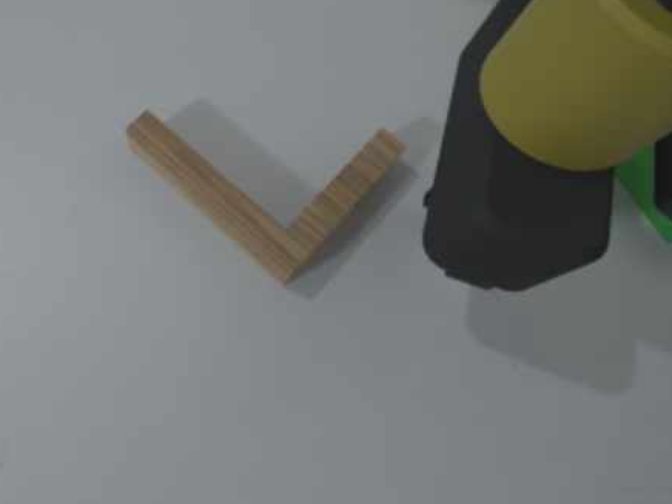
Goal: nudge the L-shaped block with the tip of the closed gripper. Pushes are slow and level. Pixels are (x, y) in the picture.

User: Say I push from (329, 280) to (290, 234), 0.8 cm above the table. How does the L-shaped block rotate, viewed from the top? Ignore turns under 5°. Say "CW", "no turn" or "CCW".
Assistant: no turn
